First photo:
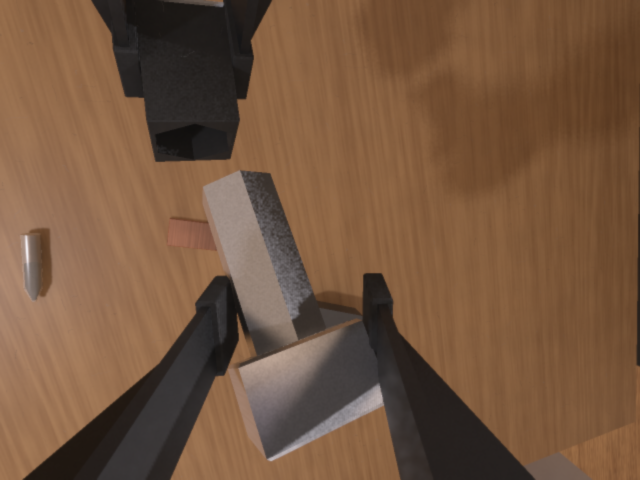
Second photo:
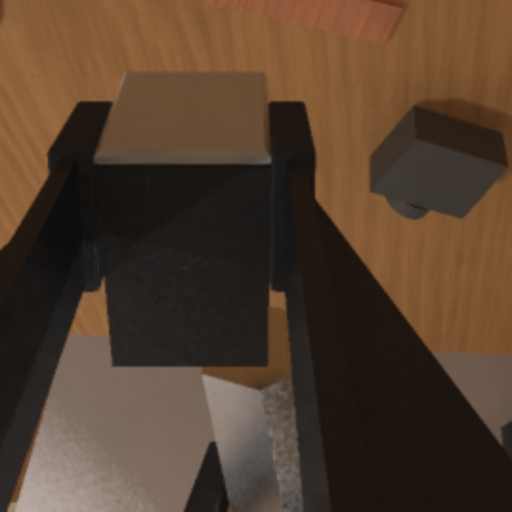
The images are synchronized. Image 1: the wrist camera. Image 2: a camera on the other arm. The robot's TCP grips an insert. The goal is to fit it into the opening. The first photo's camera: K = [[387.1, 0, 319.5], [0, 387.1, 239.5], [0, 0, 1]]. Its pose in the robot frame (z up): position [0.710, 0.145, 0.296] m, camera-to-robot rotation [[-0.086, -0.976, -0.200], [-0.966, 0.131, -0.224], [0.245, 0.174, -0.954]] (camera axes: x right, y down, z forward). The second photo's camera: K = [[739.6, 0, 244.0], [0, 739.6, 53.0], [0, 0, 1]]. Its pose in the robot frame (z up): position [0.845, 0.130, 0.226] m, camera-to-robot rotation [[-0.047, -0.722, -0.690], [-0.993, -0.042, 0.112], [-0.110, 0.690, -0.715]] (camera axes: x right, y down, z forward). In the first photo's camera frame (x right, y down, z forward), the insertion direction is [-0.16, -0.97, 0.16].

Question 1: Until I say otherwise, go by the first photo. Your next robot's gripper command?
Tilt the insert's back end 10° to the left and 5° away from the viewer, pivoting on its tip. Shift the insert 11.2 mm to the left and 6.5 mm toward the viewer. Then slide it straight in.
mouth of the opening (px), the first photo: (194, 143)
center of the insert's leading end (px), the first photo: (235, 188)
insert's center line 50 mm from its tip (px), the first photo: (284, 331)
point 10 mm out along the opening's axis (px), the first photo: (198, 173)
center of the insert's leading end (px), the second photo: (259, 343)
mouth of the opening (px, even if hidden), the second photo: (195, 306)
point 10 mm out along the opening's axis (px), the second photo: (196, 348)
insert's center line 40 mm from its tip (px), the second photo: (288, 501)
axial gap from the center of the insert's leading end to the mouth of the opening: 13.9 mm
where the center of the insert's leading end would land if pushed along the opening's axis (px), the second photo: (259, 287)
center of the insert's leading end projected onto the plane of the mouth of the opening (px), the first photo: (230, 149)
